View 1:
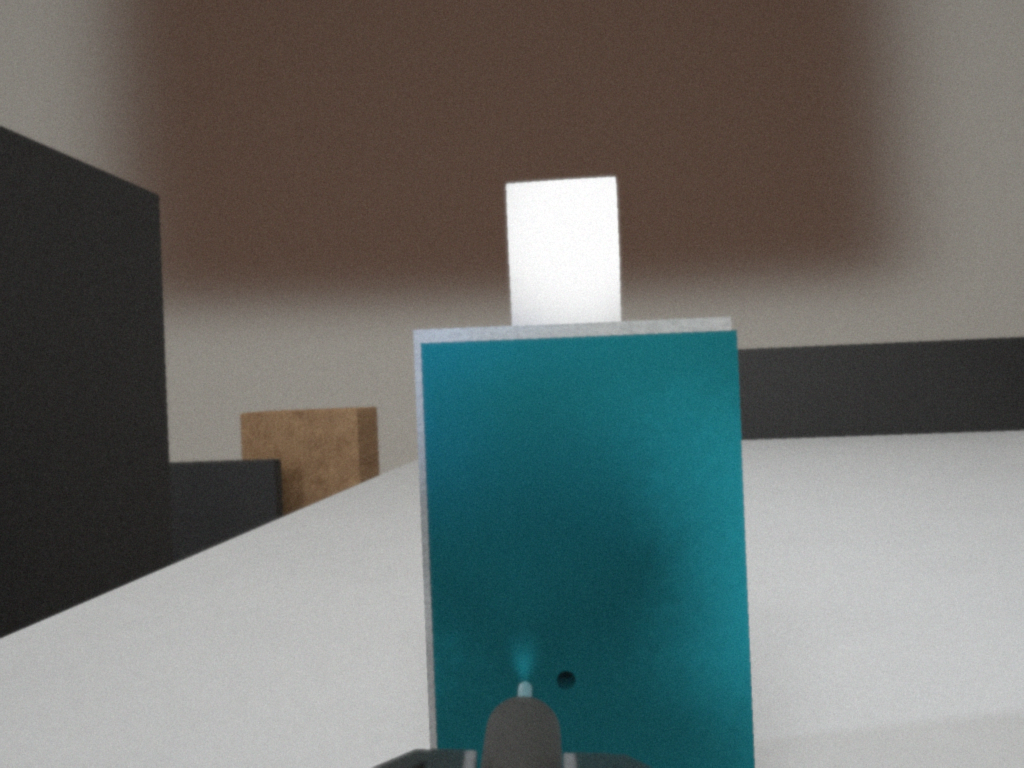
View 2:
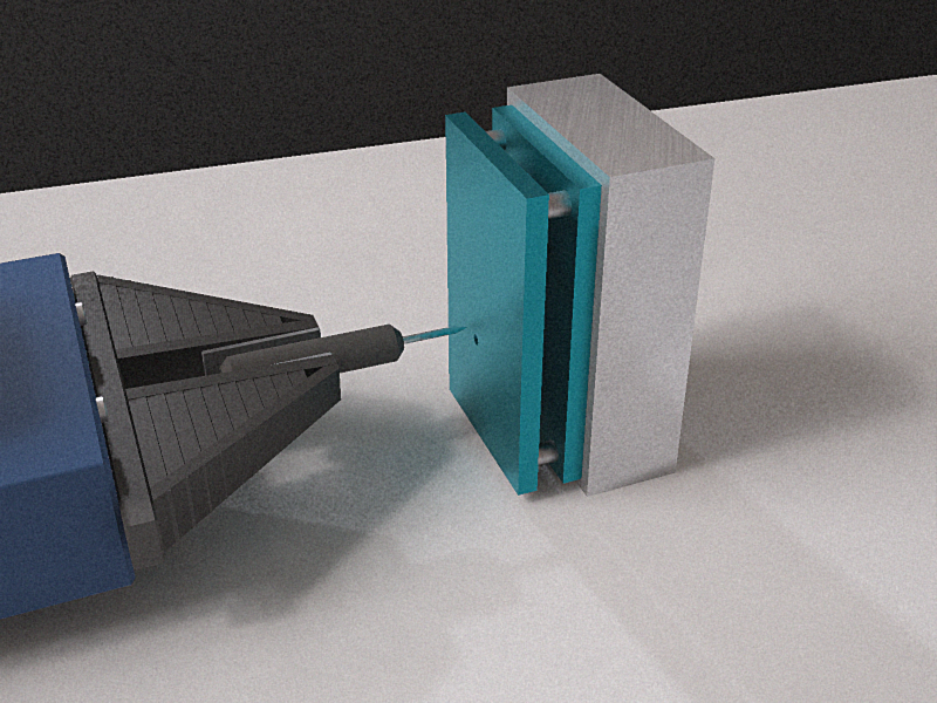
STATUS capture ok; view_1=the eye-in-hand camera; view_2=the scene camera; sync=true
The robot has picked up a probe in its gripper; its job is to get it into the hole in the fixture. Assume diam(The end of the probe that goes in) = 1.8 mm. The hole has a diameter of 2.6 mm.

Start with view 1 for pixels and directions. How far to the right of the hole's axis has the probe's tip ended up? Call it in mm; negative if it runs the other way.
-6
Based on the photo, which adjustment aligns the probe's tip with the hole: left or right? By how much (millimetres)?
6 mm right
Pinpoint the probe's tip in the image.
(525, 681)
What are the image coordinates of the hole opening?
(566, 680)
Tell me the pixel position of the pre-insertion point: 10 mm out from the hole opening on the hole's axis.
(569, 706)
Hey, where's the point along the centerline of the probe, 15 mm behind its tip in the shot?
(523, 723)
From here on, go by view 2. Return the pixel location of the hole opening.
(476, 339)
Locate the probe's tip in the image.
(466, 327)
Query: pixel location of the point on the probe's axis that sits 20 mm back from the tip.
(383, 344)
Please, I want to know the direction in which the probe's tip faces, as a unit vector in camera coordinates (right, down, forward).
[0.93, -0.20, 0.29]
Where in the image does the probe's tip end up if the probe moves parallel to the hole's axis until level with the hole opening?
(467, 327)
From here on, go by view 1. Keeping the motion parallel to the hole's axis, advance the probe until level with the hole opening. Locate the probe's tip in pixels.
(525, 681)
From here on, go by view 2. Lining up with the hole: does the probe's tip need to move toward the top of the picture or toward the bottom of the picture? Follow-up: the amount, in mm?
3 mm down
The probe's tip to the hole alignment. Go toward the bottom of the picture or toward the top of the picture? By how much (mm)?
3 mm down
